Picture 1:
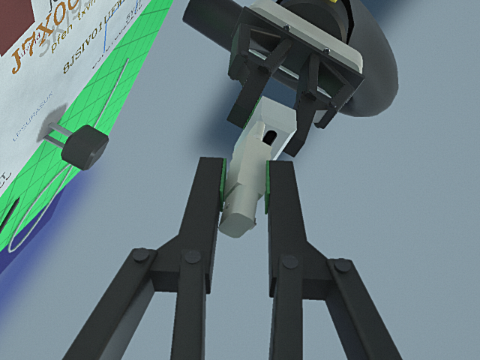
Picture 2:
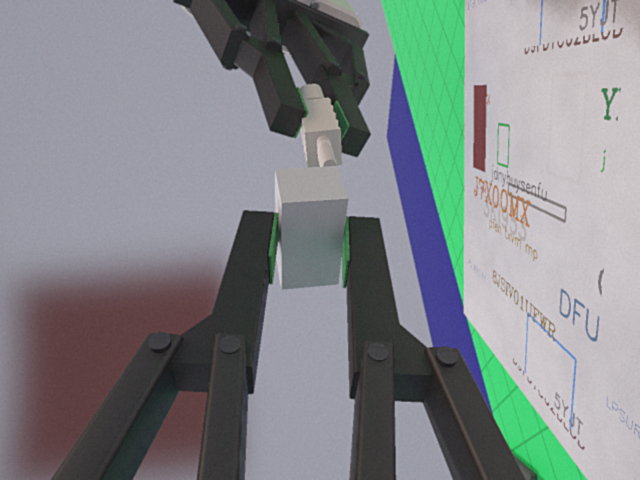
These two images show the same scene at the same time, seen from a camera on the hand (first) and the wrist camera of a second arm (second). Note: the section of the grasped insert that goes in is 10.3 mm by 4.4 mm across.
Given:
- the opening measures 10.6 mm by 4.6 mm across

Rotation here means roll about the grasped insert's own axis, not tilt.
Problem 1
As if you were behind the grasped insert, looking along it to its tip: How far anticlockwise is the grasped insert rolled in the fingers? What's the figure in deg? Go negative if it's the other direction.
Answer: -28
